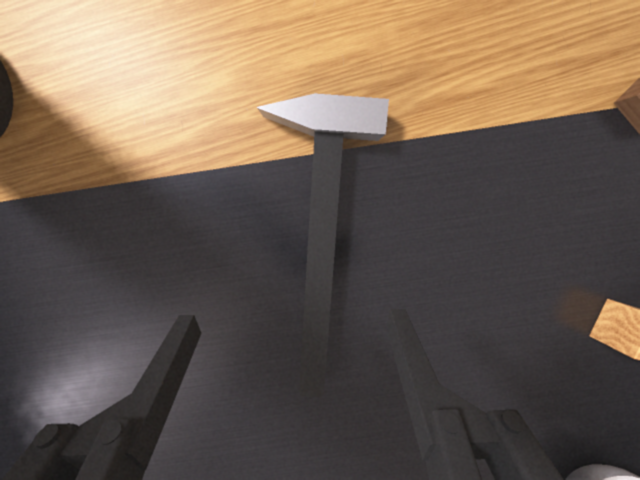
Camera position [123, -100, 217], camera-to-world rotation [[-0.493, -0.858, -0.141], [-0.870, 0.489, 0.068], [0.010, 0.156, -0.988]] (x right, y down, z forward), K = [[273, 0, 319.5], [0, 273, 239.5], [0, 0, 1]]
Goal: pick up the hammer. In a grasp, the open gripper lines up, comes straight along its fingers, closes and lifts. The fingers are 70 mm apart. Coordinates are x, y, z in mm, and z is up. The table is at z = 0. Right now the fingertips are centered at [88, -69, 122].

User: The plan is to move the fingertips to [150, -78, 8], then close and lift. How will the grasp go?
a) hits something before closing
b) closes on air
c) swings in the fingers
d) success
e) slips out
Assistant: a

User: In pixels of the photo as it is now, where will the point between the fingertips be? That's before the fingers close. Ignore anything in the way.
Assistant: [274, 179]

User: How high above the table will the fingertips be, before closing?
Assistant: 8 mm

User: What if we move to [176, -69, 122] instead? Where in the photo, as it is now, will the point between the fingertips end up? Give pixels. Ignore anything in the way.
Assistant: [156, 101]

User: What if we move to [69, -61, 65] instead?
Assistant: [305, 311]

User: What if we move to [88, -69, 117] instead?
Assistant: [294, 316]

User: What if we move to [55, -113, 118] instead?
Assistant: [433, 334]
